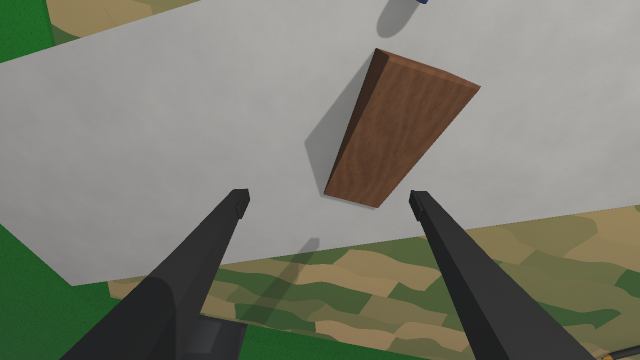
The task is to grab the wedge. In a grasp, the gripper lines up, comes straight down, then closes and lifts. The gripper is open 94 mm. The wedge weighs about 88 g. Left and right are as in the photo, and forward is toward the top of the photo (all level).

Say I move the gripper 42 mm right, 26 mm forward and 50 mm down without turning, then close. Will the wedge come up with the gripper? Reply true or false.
true
